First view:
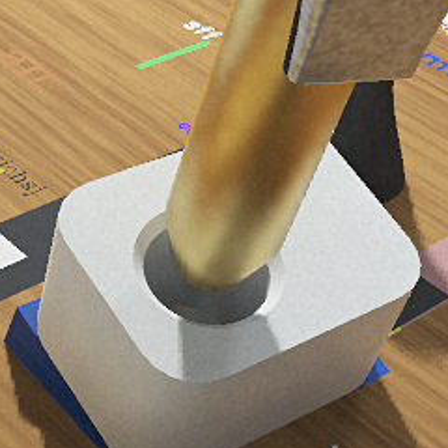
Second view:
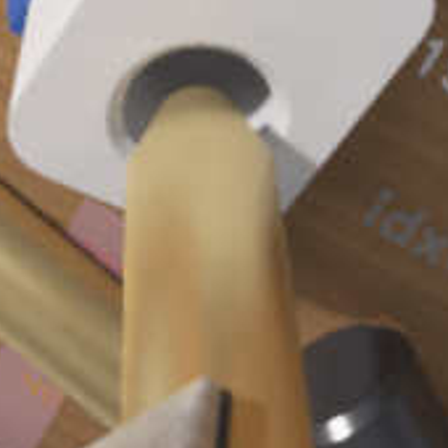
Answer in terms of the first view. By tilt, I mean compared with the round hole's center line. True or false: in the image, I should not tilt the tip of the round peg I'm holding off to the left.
True
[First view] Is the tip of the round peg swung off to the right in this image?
No.
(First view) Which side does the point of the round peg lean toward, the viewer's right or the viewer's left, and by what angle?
The viewer's left, 1.5°
